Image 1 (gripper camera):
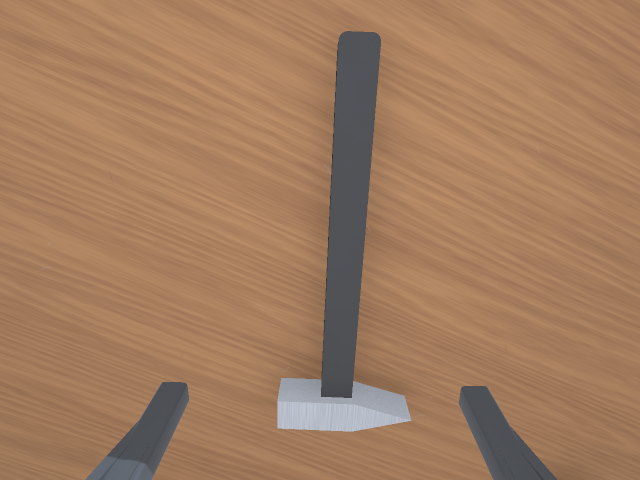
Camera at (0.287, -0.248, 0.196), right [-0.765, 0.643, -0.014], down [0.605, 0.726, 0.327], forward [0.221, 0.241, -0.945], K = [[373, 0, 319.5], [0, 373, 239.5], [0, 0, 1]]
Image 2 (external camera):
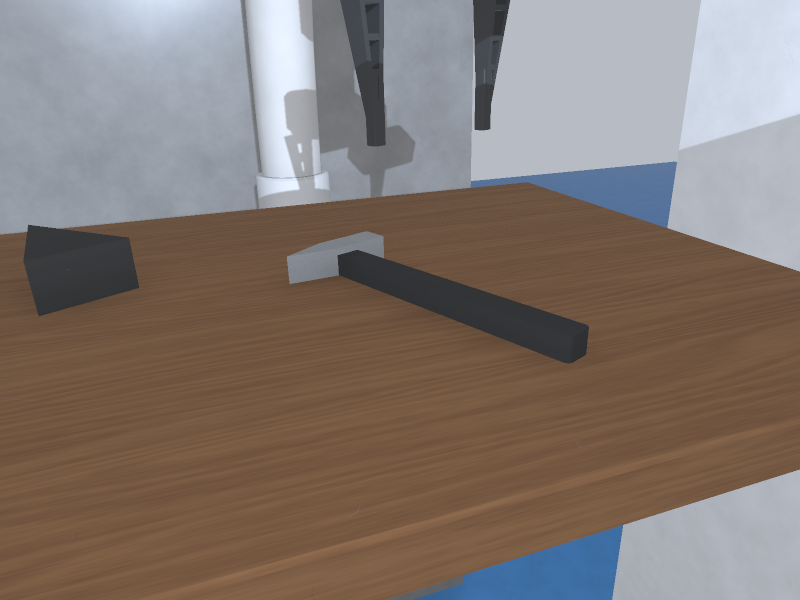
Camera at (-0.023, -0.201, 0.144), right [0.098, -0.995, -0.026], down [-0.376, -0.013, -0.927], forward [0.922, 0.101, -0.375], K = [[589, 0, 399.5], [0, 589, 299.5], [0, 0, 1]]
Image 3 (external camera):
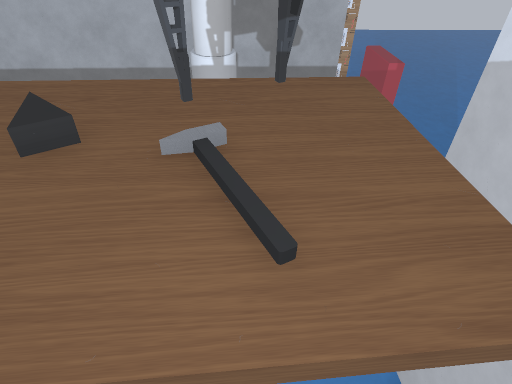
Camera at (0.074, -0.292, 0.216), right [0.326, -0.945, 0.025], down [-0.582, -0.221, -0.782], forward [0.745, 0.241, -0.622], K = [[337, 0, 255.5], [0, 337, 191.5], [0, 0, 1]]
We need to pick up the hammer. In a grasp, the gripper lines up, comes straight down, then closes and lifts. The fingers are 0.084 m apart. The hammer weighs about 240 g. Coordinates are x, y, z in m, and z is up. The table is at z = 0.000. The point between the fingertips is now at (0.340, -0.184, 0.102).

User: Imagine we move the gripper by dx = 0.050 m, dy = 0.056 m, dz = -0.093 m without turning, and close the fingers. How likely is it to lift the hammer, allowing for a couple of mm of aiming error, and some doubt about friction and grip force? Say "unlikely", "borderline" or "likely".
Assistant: likely

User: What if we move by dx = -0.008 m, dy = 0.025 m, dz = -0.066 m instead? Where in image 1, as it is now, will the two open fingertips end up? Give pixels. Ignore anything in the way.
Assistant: (283, 320) and (455, 322)
